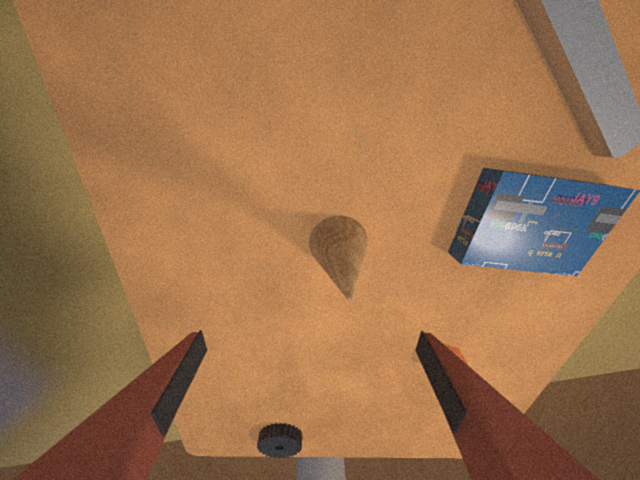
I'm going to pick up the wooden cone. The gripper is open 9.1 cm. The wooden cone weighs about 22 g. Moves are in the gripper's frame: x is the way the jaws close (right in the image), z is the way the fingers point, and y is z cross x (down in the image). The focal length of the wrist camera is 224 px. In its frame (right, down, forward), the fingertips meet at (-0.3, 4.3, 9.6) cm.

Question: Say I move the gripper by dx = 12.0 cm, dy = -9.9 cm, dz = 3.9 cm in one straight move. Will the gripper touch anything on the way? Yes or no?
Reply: No

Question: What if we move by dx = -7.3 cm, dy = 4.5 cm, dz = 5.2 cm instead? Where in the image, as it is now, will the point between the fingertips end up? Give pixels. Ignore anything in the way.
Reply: (210, 324)

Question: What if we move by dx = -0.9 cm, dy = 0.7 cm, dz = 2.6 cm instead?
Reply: (296, 309)

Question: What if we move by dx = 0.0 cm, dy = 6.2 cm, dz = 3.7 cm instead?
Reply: (312, 360)

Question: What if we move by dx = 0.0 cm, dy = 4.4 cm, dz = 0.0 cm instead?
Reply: (311, 400)
